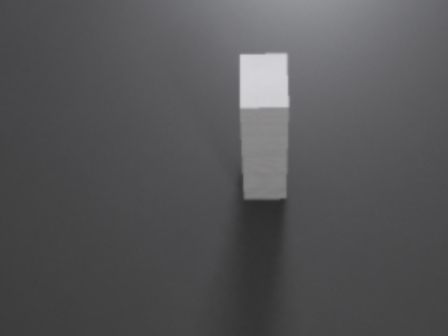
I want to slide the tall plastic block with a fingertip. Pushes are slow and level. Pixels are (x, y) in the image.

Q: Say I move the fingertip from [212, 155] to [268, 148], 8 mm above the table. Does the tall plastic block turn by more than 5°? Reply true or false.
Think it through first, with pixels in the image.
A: In the image, it goes mostly right.
The center of mass is at [264, 130]. Projected to the push's height, it's at [264, 166].
The push's line passes above the center of mass.
Pushing right, above the center of mass, turns it clockwise.
Answer: true
